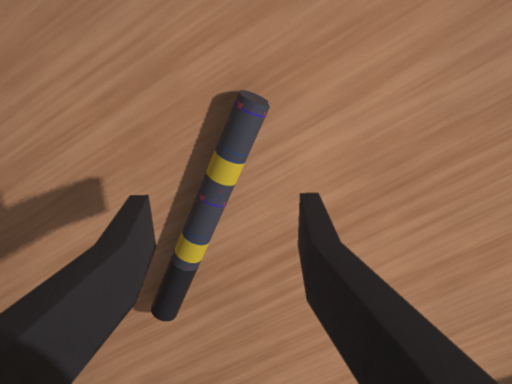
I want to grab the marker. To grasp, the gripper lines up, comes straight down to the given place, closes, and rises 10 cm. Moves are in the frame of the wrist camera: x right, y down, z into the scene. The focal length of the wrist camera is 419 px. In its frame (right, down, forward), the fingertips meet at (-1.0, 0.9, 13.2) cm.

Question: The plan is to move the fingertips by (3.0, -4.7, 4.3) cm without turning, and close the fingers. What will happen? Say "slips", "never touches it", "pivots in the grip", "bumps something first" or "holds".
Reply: never touches it

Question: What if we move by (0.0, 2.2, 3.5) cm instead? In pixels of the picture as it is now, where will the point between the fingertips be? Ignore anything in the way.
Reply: (231, 271)

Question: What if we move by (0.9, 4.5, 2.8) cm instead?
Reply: (253, 332)

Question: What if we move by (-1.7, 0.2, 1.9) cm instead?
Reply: (181, 221)

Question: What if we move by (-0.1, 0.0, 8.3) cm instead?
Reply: (235, 209)
